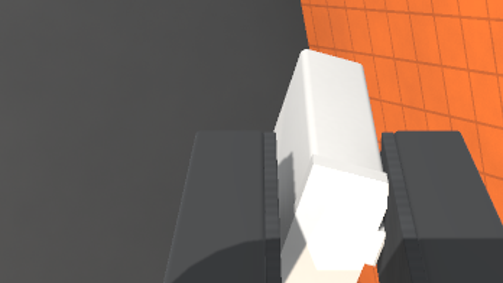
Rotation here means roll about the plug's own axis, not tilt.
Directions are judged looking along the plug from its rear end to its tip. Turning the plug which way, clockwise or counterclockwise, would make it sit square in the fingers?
counterclockwise
